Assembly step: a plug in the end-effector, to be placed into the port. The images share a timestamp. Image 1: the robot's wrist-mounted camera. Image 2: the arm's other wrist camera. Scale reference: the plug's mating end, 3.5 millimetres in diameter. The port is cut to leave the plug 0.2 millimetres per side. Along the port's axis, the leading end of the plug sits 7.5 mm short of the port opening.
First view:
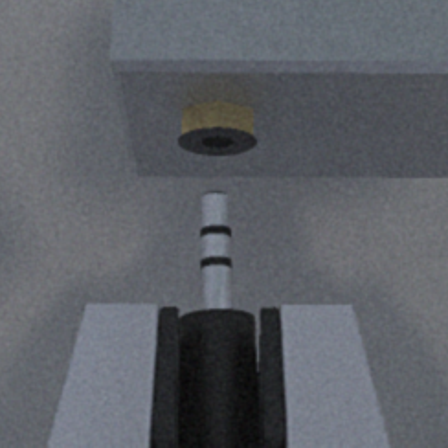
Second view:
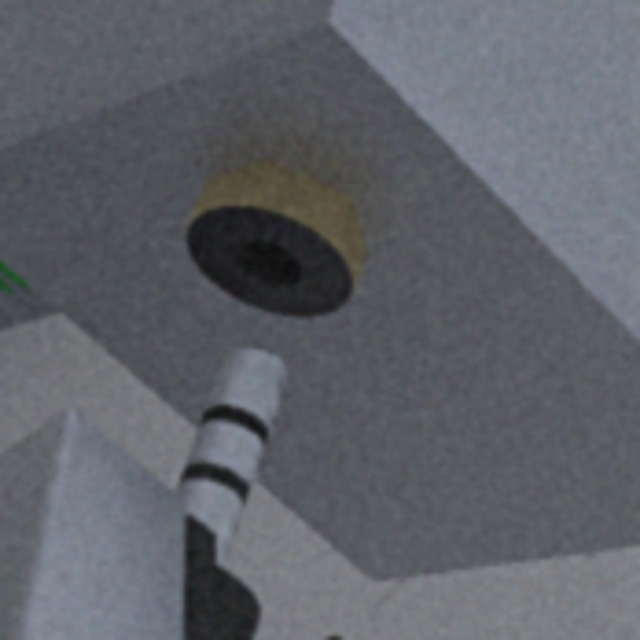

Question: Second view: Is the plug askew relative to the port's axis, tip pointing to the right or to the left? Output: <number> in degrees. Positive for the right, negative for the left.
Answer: -3
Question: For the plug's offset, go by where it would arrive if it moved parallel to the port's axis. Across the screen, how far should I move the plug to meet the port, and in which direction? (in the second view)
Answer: 1.5 mm to the left
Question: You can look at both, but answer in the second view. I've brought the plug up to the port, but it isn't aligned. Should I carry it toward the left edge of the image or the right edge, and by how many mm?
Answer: The left edge, 1.5 mm
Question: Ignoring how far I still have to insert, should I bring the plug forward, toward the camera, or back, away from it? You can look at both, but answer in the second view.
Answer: I should bring it back.
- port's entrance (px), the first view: [217, 141]
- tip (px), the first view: [214, 194]
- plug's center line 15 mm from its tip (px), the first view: [217, 328]
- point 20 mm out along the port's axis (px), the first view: [215, 313]
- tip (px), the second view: [258, 358]
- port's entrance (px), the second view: [269, 262]
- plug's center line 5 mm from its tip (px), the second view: [231, 437]
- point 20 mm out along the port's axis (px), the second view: [139, 571]
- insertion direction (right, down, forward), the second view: [0.33, -0.76, 0.56]
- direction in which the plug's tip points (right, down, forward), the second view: [0.28, -0.76, 0.58]
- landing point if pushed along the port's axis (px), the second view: [303, 249]
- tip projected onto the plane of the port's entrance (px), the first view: [215, 132]
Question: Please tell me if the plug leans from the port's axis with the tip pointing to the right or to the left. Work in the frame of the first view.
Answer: left
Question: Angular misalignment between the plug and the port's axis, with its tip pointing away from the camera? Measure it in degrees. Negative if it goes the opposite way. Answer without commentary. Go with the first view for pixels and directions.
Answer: +3
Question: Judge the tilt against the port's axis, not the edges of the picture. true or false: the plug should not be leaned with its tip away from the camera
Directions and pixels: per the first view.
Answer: true
